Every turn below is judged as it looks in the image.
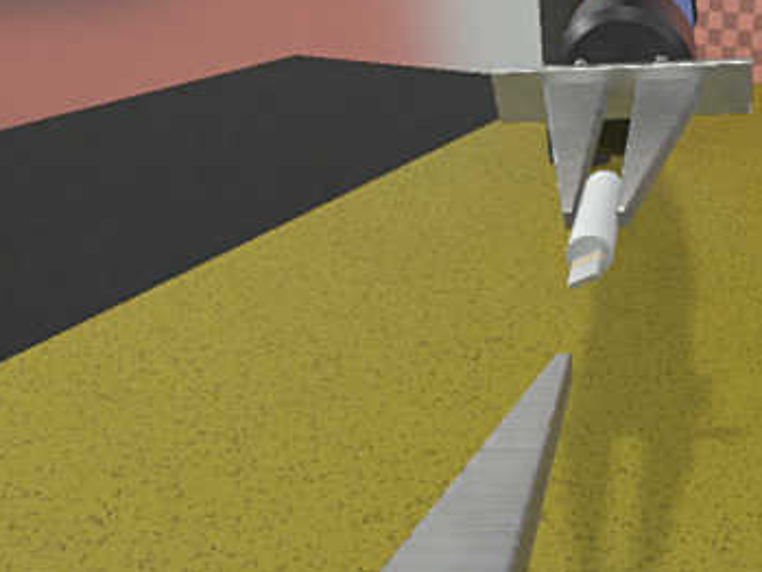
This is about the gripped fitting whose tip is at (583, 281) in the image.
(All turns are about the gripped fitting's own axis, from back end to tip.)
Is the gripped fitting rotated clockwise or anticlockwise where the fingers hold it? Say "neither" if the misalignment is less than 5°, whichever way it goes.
anticlockwise

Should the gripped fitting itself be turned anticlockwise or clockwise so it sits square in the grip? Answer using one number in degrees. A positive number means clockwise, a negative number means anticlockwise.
+23
